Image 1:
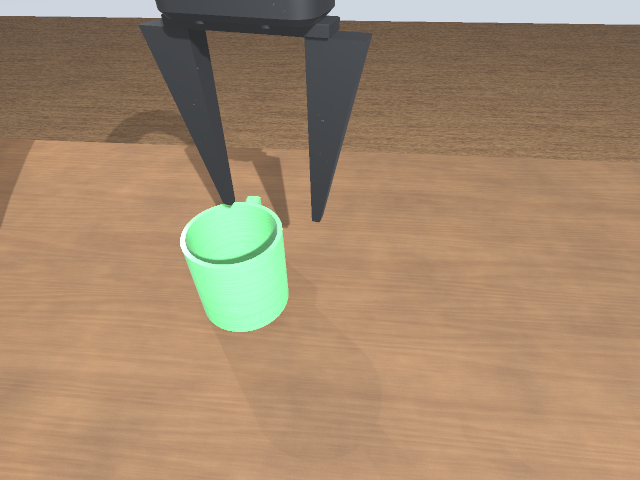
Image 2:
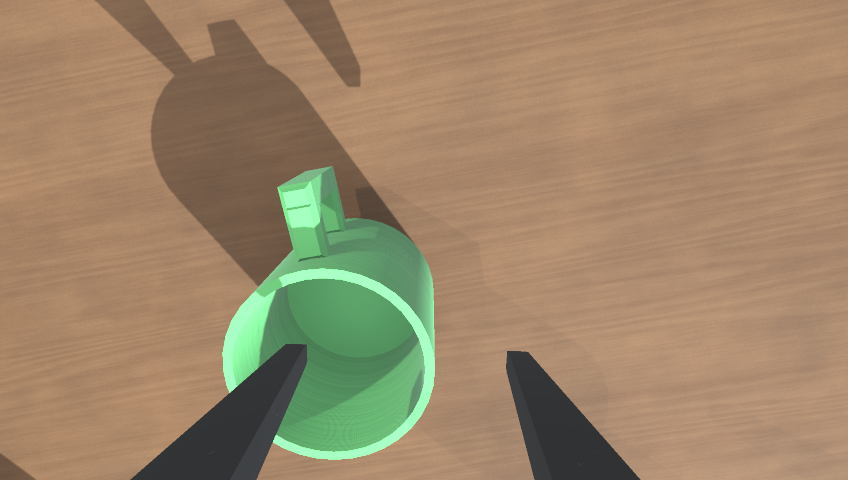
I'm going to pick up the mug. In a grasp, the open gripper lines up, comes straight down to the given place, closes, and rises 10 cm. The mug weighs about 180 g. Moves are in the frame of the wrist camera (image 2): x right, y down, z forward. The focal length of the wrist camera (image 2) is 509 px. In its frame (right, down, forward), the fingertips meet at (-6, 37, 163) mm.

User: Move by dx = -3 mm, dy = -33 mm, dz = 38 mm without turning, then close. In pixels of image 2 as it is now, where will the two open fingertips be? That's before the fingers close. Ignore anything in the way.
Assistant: (321, 247) and (483, 252)

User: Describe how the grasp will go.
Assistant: A finger hits the mug on the way in.

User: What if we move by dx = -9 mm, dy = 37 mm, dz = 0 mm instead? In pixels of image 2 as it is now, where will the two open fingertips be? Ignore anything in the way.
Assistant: (279, 467) and (479, 474)

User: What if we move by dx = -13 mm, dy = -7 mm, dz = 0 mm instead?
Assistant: (266, 332) and (466, 338)

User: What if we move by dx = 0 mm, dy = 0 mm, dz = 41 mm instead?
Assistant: (330, 329) and (489, 334)

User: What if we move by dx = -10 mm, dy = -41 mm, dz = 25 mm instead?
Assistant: (294, 227) and (467, 232)
